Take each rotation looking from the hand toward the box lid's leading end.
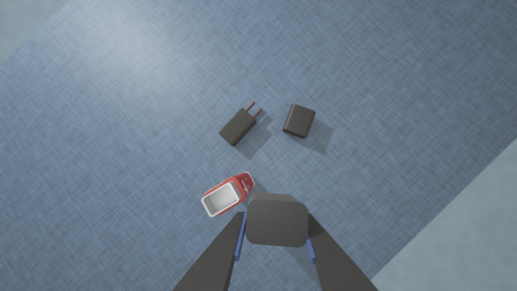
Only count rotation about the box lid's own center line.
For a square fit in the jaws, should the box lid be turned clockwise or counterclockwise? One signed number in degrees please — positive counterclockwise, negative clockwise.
5
